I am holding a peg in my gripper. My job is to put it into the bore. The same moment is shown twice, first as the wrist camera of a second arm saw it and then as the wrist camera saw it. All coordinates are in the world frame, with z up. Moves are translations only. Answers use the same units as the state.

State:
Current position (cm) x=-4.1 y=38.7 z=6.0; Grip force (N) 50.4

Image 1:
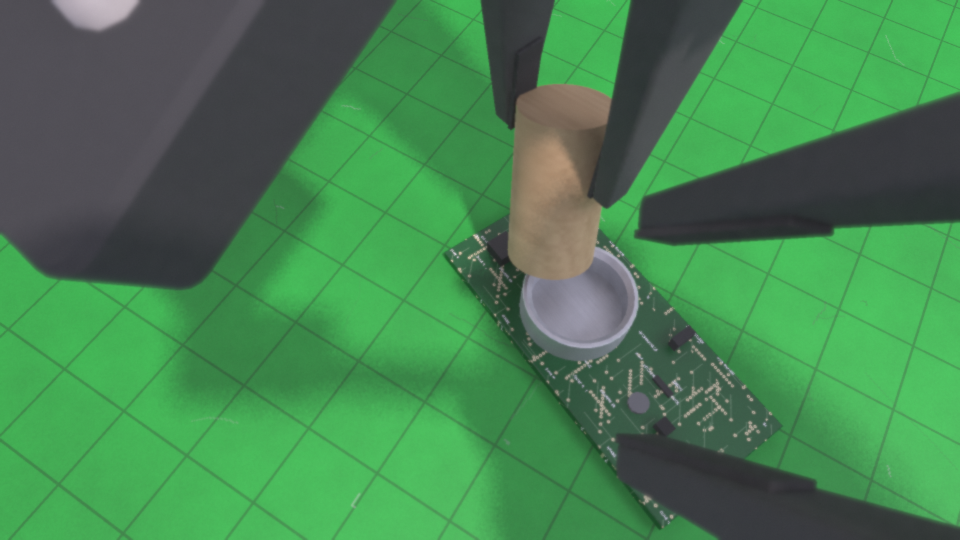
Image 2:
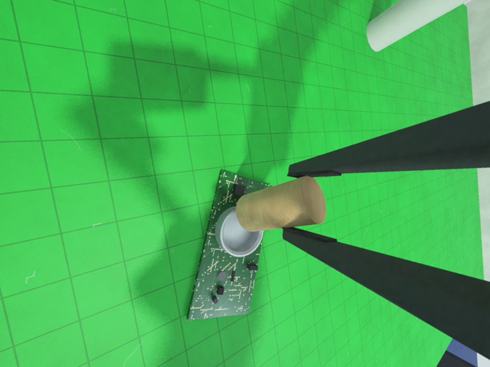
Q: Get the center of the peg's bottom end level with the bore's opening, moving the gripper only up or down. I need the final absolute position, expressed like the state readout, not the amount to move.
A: x=-4.1 y=38.7 z=5.4
